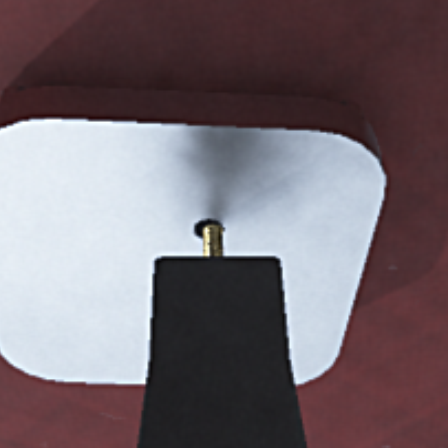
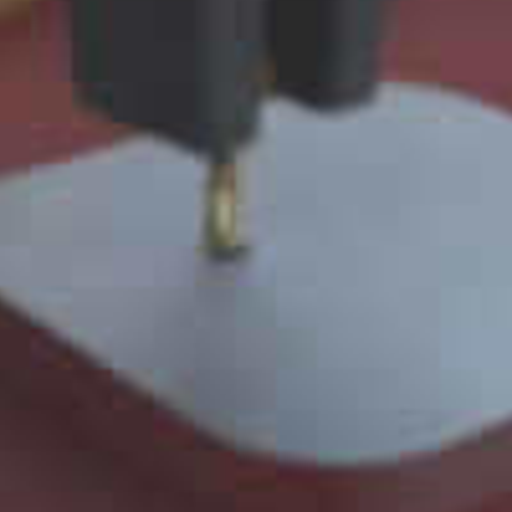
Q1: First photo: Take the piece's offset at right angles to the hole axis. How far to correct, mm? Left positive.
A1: 0.6 mm
